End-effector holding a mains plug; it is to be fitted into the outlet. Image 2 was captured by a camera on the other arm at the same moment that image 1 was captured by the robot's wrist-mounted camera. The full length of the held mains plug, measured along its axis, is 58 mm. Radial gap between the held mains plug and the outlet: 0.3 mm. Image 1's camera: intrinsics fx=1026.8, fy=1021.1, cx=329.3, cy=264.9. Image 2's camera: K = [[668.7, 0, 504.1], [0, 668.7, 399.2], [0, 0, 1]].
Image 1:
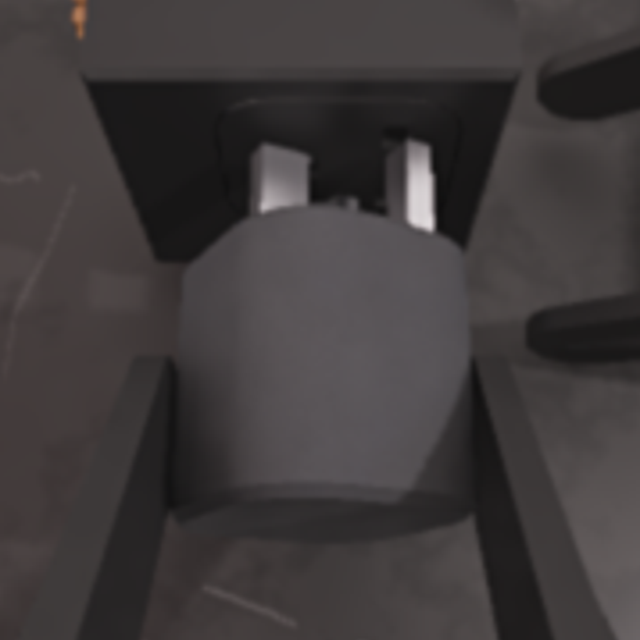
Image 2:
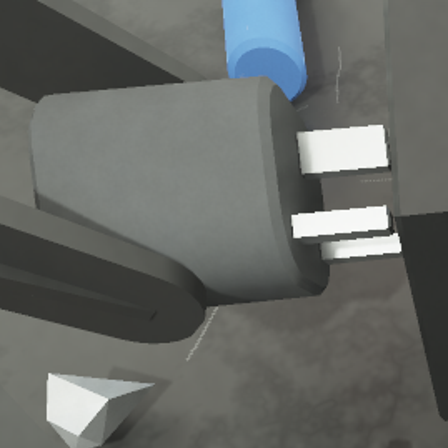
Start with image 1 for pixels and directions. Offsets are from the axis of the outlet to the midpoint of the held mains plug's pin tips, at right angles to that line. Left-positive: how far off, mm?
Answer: 3 mm
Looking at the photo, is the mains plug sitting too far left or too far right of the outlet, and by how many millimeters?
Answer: Too far left, 3 mm
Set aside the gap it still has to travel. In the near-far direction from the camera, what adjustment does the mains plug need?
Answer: Move it farther from the camera.
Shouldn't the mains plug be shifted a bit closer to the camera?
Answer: No
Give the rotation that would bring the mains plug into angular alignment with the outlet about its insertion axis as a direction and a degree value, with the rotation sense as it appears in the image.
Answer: anticlockwise 29 deg
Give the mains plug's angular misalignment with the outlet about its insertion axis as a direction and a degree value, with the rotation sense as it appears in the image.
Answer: clockwise 29 deg
